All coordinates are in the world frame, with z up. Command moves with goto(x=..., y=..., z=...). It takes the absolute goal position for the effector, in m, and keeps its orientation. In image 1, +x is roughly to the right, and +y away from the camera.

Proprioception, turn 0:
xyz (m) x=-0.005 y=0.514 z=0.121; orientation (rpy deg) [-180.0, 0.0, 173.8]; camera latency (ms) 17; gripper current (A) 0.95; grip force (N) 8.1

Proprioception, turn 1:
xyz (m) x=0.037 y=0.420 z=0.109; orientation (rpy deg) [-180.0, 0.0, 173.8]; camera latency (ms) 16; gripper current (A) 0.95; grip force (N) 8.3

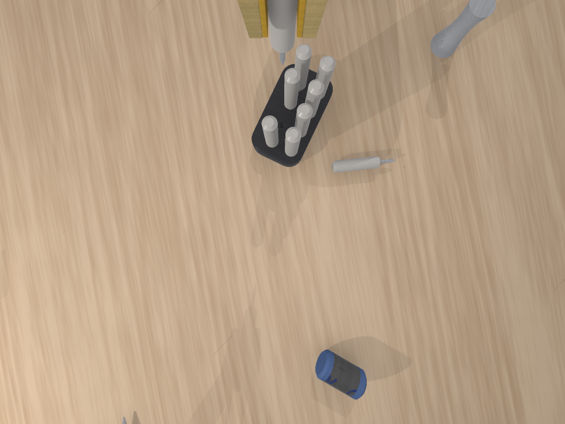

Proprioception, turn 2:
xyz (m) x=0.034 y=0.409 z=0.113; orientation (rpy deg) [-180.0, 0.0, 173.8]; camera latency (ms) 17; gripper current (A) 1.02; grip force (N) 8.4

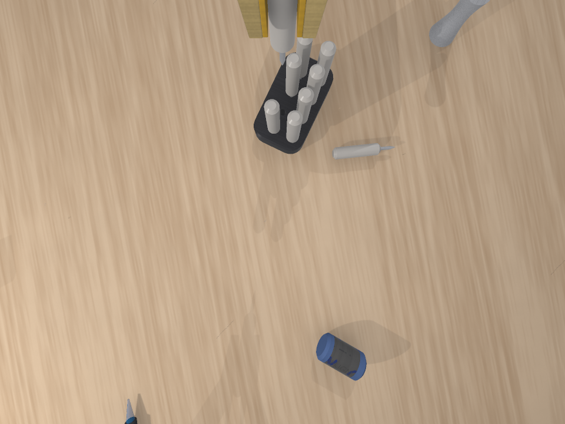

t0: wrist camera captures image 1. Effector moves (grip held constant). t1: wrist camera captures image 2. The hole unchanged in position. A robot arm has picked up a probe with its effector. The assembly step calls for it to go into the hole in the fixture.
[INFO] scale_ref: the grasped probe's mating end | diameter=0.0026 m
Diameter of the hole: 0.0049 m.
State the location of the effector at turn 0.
x=-0.005 y=0.514 z=0.121
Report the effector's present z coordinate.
0.113 m
